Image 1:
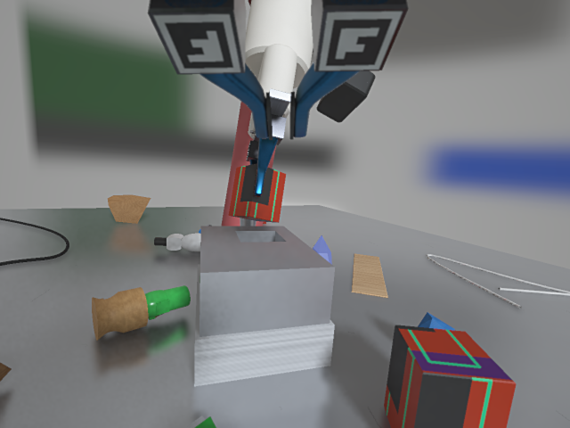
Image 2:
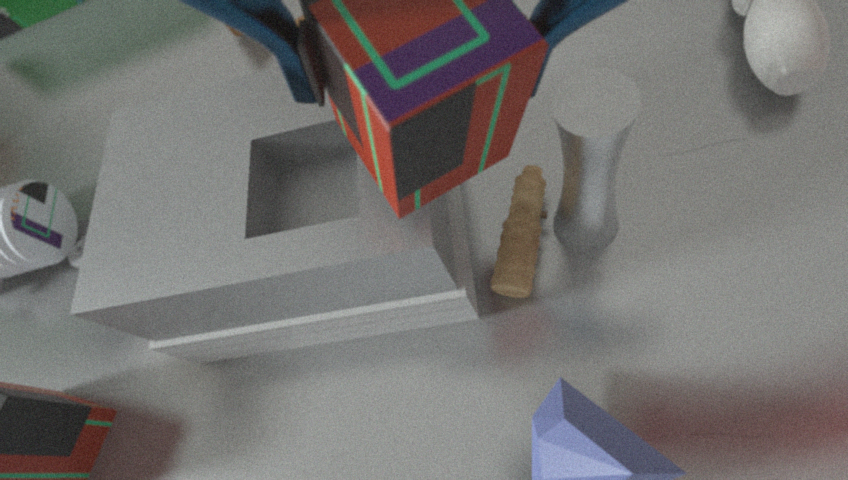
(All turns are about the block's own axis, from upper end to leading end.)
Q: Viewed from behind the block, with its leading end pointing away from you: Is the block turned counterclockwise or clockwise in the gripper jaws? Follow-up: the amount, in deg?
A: Counterclockwise, 30.3°
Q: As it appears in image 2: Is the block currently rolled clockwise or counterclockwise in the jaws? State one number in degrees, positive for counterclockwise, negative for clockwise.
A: +30.3
